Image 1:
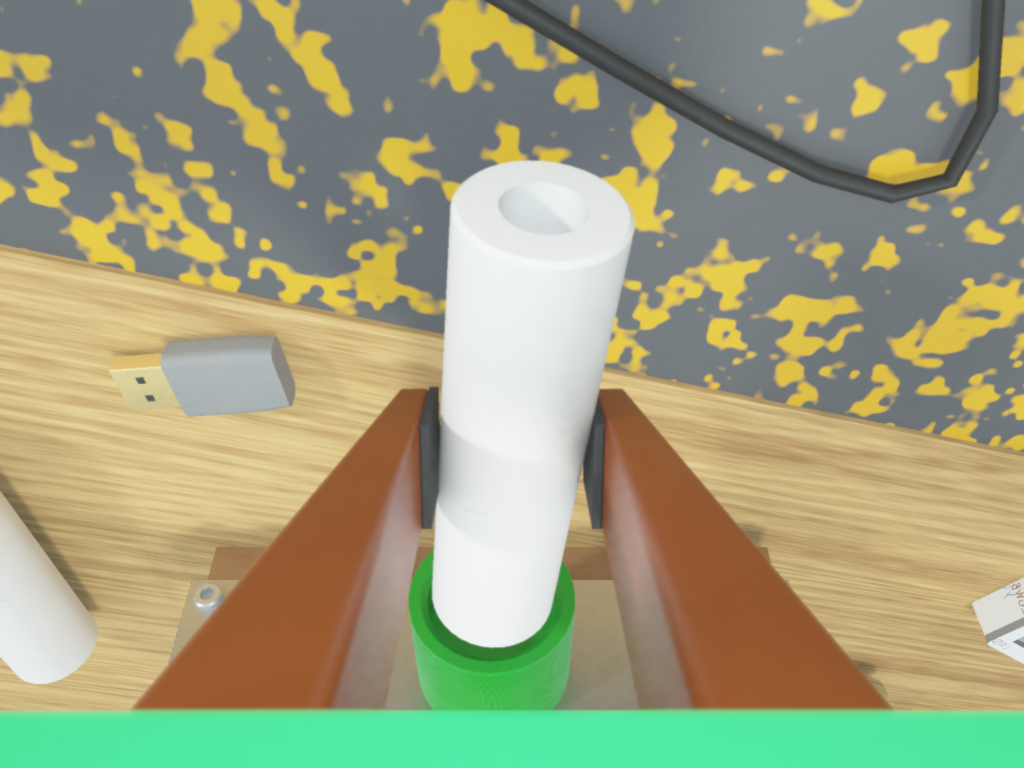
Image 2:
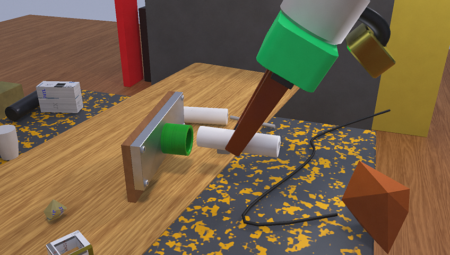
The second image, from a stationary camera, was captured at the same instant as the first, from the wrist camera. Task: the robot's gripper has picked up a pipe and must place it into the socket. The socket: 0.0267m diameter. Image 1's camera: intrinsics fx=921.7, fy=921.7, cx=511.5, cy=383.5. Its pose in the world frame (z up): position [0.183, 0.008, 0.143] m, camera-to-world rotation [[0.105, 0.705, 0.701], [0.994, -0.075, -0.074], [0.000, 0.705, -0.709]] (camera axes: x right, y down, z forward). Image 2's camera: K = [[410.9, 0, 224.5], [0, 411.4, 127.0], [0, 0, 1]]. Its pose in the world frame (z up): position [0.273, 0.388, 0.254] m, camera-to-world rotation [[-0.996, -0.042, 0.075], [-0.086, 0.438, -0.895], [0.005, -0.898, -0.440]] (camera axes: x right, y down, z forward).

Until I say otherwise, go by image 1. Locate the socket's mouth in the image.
(491, 595)
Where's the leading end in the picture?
(492, 592)
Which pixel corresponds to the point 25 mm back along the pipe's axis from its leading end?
(503, 513)
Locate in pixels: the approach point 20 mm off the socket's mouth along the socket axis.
(490, 538)
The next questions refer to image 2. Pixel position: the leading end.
(199, 136)
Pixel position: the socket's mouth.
(189, 140)
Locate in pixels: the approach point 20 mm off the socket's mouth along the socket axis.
(206, 142)
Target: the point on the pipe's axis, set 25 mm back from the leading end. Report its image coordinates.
(221, 139)
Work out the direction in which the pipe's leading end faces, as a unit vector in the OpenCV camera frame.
[-0.96, -0.12, 0.25]
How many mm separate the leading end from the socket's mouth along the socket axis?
12.3 mm
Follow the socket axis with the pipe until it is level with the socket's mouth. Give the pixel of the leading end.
(189, 135)
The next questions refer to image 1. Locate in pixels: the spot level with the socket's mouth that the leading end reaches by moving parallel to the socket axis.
(493, 626)
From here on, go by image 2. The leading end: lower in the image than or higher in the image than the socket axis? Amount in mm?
5.9 mm higher
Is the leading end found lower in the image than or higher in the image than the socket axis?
Higher
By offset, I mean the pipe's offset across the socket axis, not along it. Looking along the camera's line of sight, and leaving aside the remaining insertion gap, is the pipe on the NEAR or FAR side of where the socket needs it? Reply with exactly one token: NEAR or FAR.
NEAR
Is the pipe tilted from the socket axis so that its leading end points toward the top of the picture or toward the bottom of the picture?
Up
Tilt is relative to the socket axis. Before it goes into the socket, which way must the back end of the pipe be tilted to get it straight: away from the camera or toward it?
The back end must be tilted 4° away from the camera.
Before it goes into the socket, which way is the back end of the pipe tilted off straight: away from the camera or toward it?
The back end is tilted 4° toward the camera.
